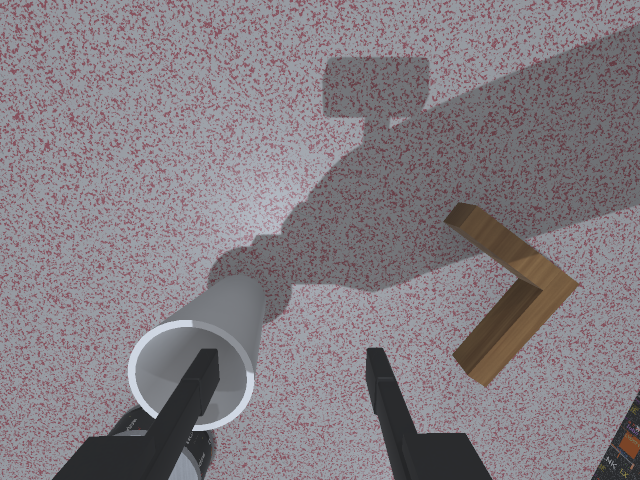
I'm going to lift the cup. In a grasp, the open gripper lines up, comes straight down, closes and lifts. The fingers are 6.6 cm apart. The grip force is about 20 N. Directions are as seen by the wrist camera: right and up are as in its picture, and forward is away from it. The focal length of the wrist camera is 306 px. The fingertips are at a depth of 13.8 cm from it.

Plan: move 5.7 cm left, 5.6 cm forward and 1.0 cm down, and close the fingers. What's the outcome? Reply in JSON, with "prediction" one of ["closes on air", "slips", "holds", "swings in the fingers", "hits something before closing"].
{"prediction": "hits something before closing"}

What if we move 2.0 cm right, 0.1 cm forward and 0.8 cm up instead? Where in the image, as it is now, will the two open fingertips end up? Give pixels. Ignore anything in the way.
(264, 345) and (409, 344)

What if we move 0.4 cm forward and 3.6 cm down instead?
(222, 438) and (364, 437)
